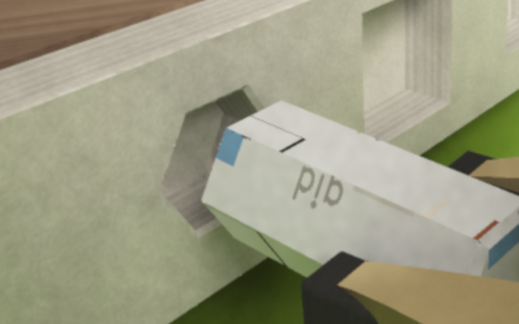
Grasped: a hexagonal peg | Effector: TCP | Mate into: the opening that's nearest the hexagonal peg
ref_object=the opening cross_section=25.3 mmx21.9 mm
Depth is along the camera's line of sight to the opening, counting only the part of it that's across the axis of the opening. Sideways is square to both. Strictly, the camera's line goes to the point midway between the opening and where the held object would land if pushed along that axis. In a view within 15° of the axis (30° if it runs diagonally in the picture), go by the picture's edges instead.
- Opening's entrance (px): (223, 160)
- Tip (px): (253, 166)
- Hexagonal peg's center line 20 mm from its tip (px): (342, 208)
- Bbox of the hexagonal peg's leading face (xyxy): [206, 109, 295, 223]
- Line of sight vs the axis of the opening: 47.8°
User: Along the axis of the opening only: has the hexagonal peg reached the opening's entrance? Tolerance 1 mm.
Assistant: No
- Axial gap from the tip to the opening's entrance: 8.4 mm
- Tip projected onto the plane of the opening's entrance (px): (218, 152)
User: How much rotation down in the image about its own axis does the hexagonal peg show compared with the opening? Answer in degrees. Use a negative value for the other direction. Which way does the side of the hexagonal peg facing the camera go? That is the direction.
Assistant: +1.2
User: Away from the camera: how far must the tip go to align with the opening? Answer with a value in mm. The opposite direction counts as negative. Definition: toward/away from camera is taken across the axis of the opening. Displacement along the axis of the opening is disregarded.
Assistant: +2.0
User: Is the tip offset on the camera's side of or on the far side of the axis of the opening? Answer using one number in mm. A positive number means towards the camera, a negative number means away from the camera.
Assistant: +2.0
